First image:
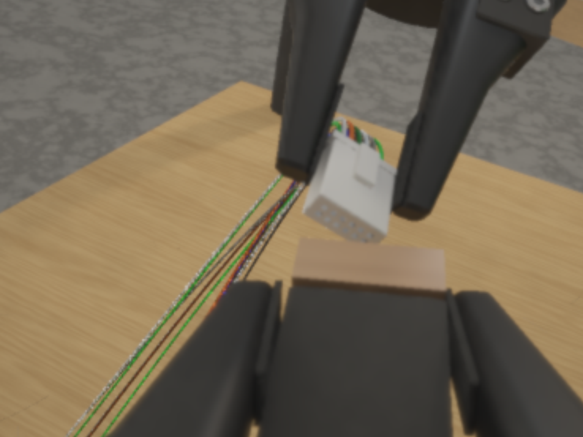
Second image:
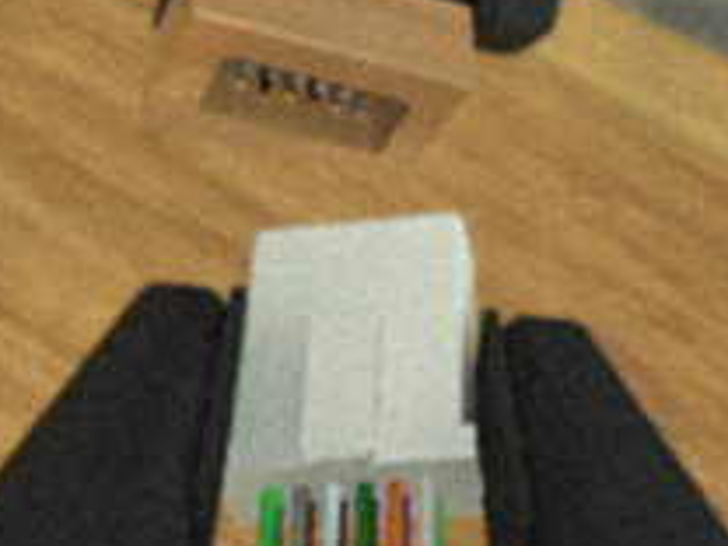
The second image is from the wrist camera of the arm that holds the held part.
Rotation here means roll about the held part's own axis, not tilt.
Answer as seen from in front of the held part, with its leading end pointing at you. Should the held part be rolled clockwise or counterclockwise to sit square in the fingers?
counterclockwise
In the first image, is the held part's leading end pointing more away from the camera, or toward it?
toward
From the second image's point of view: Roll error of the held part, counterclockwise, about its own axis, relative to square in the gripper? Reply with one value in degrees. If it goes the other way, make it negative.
17
